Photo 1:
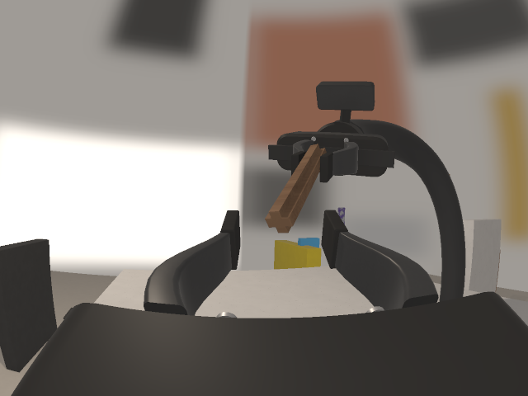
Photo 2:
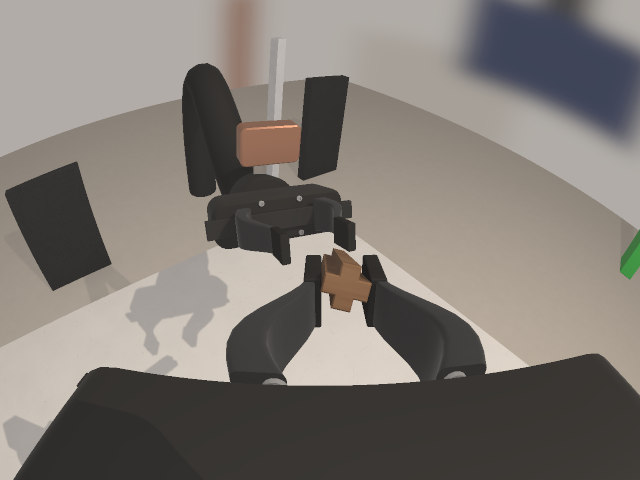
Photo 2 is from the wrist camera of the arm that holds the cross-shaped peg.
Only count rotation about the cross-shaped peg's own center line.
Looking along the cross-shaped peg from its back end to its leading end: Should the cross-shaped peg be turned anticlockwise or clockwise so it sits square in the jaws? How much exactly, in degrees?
Anticlockwise, 14 degrees
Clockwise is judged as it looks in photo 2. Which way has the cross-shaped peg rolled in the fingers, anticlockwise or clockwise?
Clockwise
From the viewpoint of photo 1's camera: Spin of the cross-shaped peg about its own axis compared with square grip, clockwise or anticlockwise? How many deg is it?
Anticlockwise, 14 degrees
